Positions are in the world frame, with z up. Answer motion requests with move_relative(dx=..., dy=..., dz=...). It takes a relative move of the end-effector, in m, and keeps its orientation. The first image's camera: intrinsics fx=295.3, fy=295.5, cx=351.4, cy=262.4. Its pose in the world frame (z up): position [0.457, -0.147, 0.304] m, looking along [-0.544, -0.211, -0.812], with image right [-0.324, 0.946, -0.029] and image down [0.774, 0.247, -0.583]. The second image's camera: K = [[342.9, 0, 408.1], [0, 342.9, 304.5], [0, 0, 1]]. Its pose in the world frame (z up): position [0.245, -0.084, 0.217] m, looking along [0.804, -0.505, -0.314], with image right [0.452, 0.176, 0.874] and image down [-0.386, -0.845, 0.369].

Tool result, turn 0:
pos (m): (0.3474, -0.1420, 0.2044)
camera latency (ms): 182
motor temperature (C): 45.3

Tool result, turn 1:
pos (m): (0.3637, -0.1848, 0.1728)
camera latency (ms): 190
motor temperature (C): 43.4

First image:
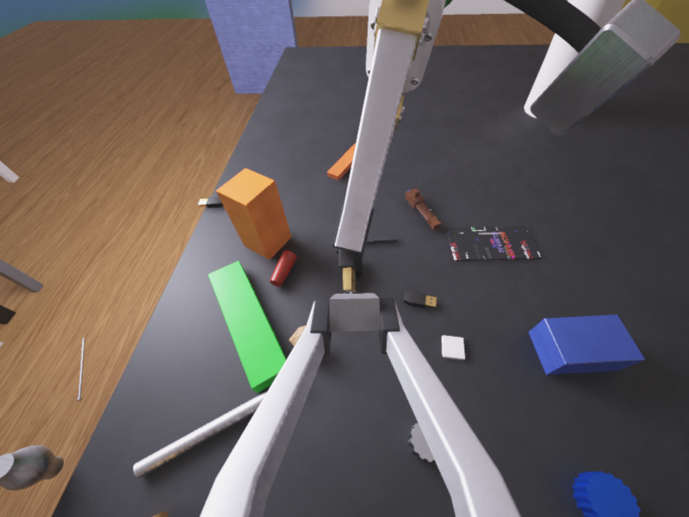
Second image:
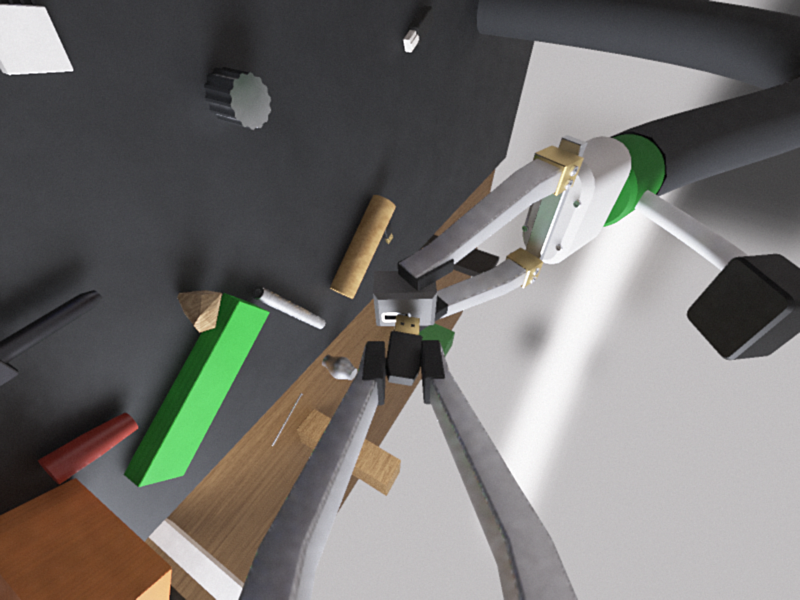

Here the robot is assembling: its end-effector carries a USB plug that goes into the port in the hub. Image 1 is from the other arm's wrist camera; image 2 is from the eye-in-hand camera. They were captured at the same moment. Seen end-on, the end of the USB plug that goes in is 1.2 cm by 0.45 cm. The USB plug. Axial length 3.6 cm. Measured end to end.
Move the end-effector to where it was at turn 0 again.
move_relative(dx=-0.0163, dy=0.0428, dz=0.0316)
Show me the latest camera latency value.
190 ms
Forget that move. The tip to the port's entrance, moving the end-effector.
move_relative(dx=-0.0013, dy=-0.0013, dz=-0.0059)
